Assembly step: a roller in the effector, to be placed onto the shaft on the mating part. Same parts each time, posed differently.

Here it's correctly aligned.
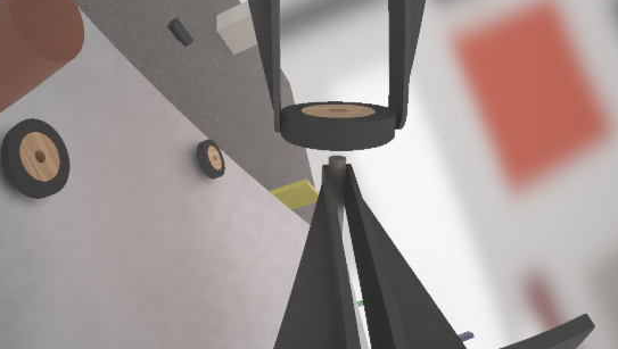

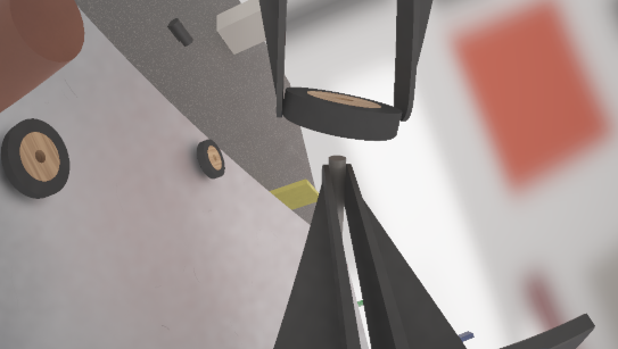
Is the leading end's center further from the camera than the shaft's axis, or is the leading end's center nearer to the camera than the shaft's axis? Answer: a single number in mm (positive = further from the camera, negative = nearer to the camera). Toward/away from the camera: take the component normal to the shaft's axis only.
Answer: -3

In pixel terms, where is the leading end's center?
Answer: [339, 124]

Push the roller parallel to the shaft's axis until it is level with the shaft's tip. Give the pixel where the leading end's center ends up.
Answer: [338, 160]

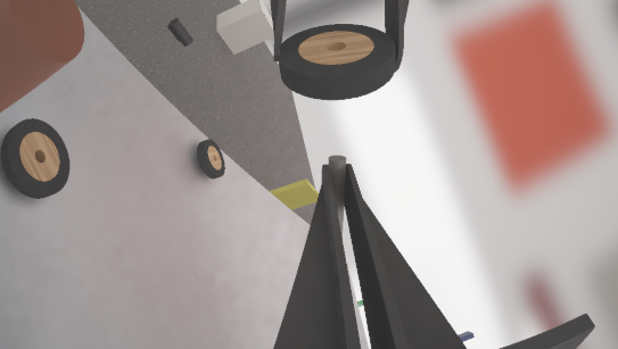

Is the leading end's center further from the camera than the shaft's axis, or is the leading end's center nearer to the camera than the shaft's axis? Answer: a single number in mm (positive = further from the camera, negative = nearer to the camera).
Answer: 4

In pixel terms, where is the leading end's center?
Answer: [337, 68]

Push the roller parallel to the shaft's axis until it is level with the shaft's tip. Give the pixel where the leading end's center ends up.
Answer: [336, 155]

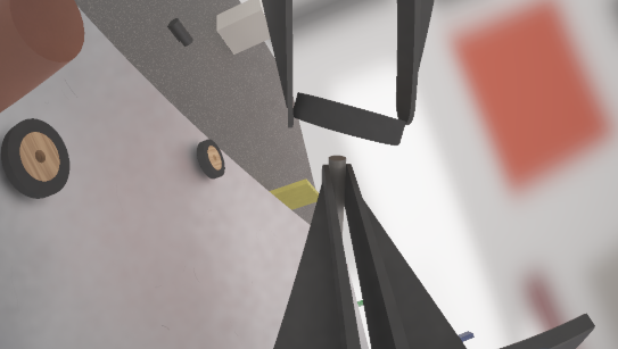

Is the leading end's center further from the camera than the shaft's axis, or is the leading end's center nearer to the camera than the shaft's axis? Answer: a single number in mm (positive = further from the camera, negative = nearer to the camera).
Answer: 3

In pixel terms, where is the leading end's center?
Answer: [345, 130]

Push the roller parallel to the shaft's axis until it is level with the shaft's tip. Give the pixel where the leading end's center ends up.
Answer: [344, 156]

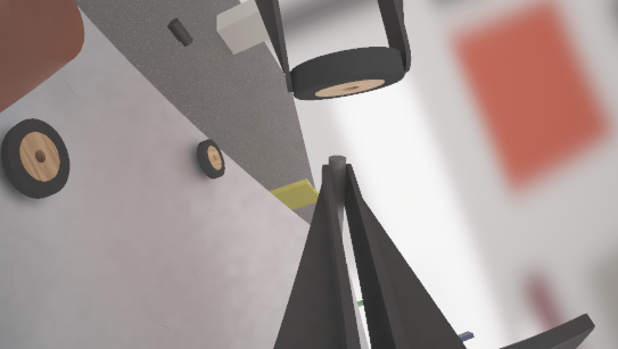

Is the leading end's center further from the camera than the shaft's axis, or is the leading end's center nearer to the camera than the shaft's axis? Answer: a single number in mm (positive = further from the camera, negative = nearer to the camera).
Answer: 4

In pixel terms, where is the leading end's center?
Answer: [349, 88]

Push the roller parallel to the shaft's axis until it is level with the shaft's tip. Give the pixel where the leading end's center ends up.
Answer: [348, 155]

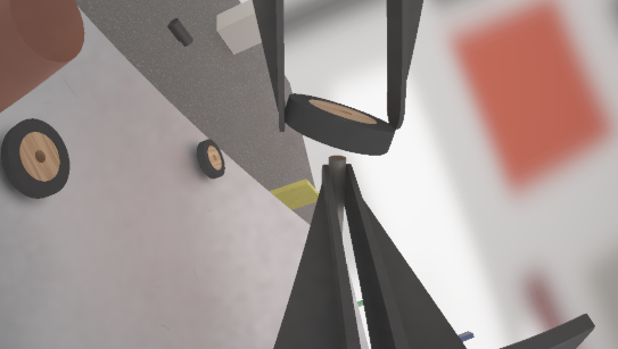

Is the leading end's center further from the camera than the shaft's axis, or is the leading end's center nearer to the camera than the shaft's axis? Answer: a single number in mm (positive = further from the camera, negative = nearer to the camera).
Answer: 4

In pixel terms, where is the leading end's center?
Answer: [335, 134]

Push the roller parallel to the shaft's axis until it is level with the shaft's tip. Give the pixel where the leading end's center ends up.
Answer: [335, 155]

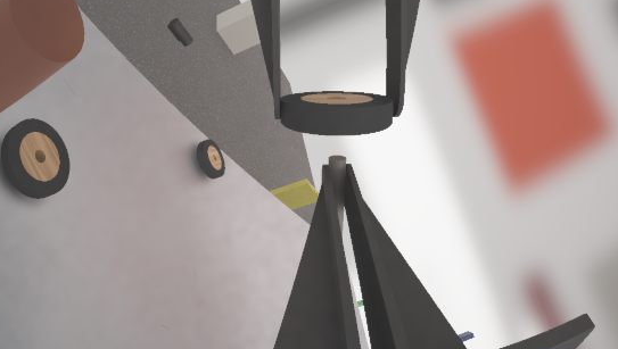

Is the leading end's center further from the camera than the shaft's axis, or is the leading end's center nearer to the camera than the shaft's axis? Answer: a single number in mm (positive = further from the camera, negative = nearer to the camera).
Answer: 4

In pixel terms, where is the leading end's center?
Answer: [336, 122]

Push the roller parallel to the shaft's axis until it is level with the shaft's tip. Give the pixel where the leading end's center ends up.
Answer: [335, 155]

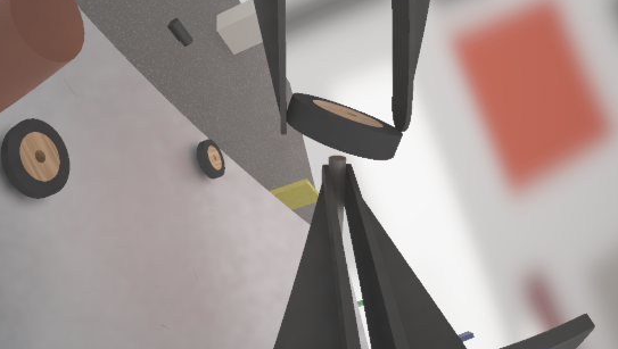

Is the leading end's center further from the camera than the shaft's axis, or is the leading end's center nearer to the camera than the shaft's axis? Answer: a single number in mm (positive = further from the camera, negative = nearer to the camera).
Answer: -3

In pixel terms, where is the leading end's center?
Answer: [339, 136]

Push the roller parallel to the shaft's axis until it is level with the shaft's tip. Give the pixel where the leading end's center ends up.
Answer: [338, 160]
